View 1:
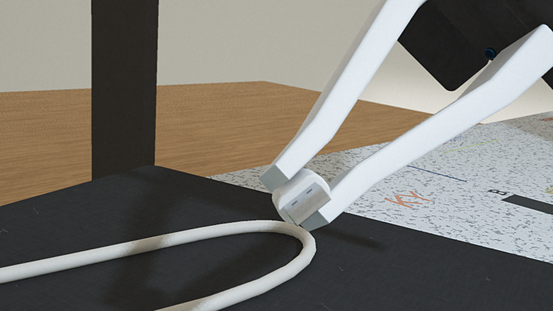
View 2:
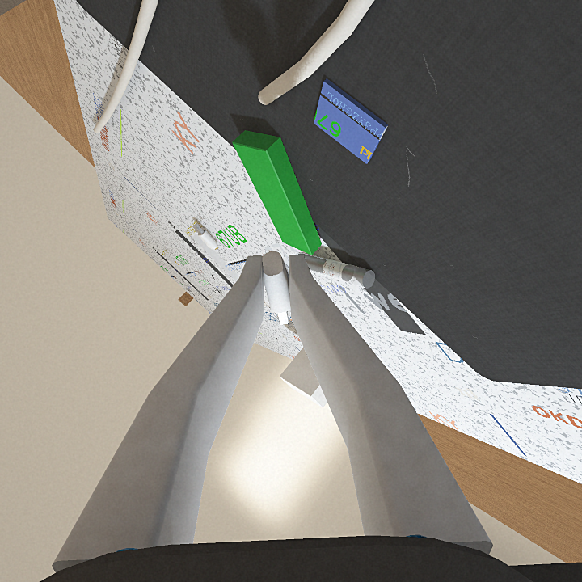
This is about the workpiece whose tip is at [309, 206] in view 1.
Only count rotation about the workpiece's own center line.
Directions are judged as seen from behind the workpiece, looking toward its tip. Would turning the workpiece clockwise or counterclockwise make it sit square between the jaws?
clockwise
